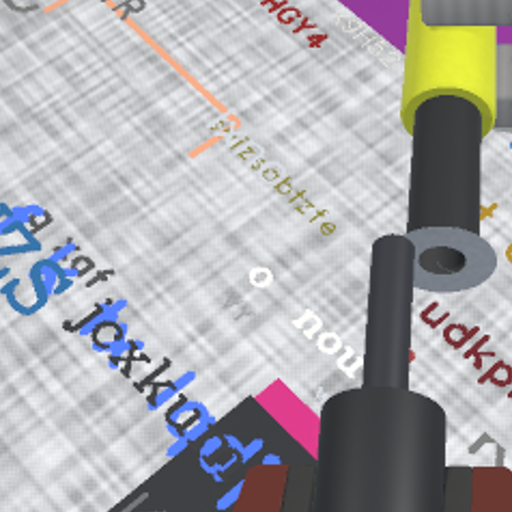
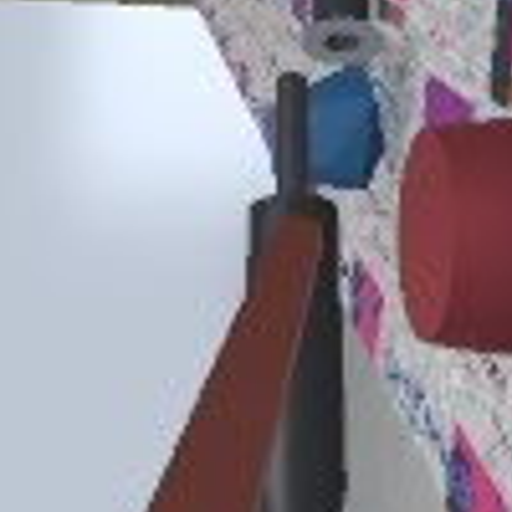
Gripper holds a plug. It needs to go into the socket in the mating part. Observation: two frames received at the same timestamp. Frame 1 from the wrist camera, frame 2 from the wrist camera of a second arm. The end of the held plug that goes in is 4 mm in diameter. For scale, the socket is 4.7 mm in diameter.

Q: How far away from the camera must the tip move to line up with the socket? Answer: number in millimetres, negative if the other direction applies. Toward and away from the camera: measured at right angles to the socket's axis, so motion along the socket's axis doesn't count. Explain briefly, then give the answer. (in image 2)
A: Image 2: tip at (292, 77), socket at (342, 42)
Image 1: tip at (393, 242), socket at (442, 260)
Let g be the gap along the axis, d the offset away from image 2's camera, and s the offset to the right in image 2
s ≈ -6.2 mm
In image 2 it looks 4.3 mm out along the axis: 0.85 g + 0.53 d + 0.01 s = 4.3
In image 1 it looks -4.5 mm across the axis (right is positive): -1.0 d + 0.05 s = -4.5
Solving: g = 2.5 mm, d = 4.2 mm
=> -4.2
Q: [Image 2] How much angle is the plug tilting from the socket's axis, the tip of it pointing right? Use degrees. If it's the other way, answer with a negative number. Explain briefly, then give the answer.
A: Tip at (292, 77)
30 mm back along its center line: (294, 311)
If it were straight, that would be at (286, 311)
The difference has a component of 7.8 px right
At about 9.03 px/mm, that's 7.8 / 9.03 = 0.9 mm
Its rear end leans asin(0.9 / 30) = 2° that way, so its tip points left
=> -2
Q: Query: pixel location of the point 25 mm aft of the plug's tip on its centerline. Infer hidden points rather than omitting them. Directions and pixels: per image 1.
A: (379, 492)
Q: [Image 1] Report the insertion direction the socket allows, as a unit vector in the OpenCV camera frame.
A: [-0.01, -0.76, 0.64]
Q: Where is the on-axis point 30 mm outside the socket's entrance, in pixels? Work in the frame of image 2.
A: (342, 276)
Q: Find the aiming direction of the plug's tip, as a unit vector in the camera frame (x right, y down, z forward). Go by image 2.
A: [-0.04, -0.85, 0.52]
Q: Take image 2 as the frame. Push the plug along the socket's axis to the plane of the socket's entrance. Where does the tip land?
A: (292, 59)
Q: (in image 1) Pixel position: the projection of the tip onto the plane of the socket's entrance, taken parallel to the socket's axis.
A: (395, 220)
